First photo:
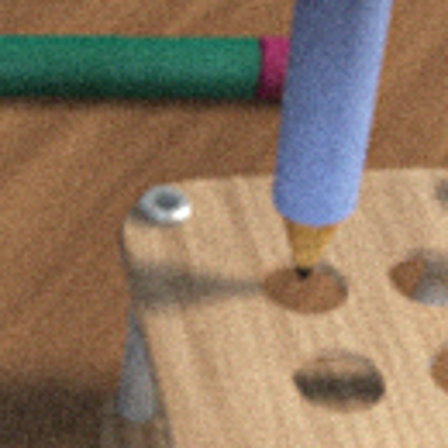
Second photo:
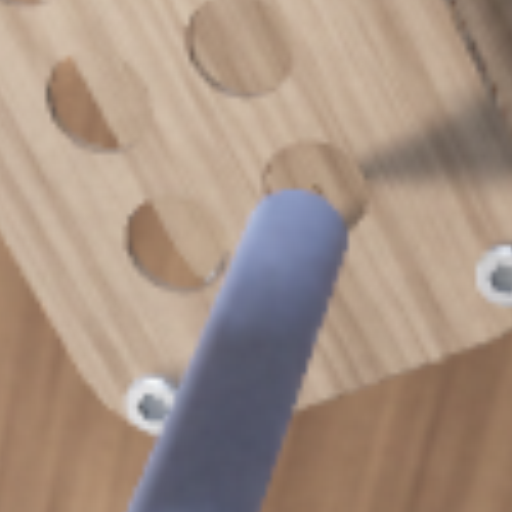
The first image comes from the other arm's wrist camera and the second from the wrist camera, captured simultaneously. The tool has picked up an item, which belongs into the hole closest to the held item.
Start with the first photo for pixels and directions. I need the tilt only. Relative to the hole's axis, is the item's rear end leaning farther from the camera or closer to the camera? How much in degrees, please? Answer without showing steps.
farther, 1 degree
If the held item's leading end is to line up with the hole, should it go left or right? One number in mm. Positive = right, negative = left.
0.3
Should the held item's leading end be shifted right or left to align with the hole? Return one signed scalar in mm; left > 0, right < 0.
-0.3
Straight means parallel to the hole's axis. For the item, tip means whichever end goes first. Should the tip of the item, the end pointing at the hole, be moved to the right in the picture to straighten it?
No
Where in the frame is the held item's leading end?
[302, 279]
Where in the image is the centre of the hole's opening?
[304, 284]
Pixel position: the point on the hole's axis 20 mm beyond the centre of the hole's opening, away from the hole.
[347, 119]
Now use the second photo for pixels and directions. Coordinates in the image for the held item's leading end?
[315, 189]
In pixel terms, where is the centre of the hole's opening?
[315, 191]
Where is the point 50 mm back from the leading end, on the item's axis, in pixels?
[209, 471]
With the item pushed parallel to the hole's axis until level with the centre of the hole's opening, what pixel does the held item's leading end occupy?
[318, 184]
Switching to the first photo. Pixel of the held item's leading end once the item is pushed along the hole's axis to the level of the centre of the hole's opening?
[300, 288]
